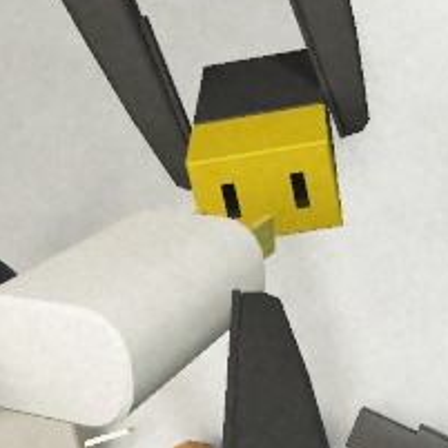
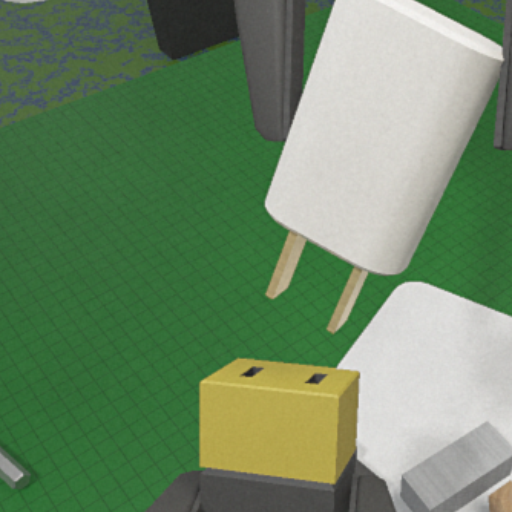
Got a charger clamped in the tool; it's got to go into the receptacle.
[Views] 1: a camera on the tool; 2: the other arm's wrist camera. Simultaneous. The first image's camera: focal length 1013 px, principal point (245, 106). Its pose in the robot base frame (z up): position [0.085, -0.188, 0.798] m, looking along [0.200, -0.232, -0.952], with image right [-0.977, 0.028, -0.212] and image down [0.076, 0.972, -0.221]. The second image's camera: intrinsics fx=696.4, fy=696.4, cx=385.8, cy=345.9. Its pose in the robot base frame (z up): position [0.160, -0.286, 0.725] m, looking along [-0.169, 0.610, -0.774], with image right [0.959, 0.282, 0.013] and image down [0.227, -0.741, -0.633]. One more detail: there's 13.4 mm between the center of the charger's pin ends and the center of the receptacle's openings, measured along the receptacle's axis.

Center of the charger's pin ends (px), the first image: (237, 229)
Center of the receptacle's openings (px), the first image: (265, 196)
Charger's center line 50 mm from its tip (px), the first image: (56, 351)
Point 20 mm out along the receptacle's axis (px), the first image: (264, 254)
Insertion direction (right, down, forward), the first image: [0.03, -0.40, 0.92]
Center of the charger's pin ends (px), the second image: (305, 309)
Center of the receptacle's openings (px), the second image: (284, 375)
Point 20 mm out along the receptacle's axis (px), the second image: (286, 270)
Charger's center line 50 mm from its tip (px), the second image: (419, 37)
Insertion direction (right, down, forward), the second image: [-0.06, 0.97, 0.23]
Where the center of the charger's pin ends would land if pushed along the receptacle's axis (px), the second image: (303, 379)
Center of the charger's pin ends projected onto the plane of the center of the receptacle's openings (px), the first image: (240, 191)
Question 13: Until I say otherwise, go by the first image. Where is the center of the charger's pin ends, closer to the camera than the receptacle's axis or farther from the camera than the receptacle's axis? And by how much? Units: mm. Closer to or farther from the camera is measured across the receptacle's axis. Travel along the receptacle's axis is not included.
Closer, 0.6 mm
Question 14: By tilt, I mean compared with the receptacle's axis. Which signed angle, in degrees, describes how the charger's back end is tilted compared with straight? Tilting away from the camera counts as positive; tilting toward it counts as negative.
-9°
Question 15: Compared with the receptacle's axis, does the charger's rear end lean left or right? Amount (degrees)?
Left, 26°
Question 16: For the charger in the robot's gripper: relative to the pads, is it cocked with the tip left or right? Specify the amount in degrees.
Right, 26°
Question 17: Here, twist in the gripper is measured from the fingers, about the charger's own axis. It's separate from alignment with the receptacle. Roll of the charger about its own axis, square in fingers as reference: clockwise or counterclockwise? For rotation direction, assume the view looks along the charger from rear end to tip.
Counterclockwise
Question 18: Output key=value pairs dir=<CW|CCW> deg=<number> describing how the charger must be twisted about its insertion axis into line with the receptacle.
dir=CCW deg=4
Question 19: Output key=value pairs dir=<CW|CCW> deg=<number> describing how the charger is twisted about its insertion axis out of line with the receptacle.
dir=CW deg=4
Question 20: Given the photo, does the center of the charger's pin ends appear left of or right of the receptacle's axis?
Left
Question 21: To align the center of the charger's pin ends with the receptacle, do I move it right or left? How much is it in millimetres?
Right, 4.6 mm
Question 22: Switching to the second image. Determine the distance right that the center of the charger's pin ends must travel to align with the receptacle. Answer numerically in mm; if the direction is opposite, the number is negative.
-3.7
